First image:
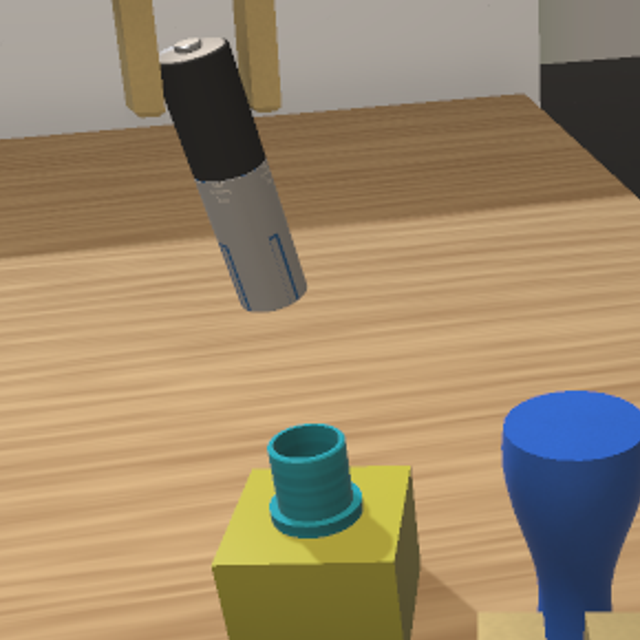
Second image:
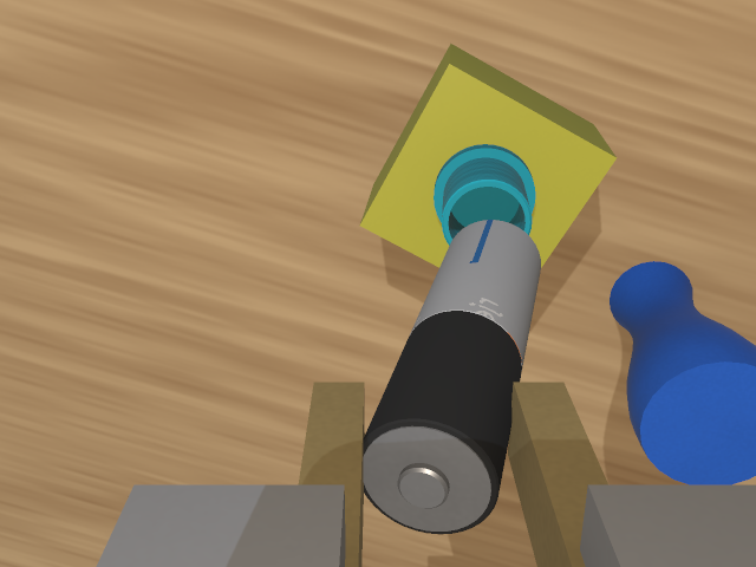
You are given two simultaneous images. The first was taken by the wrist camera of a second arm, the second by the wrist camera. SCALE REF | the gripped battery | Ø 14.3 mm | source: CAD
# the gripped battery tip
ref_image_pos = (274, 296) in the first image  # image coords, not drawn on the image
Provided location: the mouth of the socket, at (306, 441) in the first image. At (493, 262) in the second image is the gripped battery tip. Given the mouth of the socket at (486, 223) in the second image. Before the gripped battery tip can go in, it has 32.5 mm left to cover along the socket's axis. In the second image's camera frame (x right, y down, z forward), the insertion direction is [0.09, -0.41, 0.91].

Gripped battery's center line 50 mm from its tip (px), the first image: (189, 49)
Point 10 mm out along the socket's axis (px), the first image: (299, 401)
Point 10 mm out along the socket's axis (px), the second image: (488, 242)
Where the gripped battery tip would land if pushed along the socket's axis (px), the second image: (486, 196)
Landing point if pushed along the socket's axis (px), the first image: (297, 431)
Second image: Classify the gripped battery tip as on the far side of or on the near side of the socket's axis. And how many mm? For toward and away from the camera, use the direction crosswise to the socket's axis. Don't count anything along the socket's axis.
Near side, 5.5 mm
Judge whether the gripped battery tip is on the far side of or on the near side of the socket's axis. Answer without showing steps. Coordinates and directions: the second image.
Near side
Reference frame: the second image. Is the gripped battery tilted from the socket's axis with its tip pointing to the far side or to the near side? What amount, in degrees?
Near side, 2°
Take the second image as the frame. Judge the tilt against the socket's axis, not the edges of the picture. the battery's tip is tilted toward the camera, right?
yes
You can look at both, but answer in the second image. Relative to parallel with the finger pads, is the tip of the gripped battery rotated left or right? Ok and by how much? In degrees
Right, 15°
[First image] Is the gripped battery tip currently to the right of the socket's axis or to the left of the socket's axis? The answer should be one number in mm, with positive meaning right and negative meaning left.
-1.5
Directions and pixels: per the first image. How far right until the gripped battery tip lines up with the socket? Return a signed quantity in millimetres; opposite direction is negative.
1.5
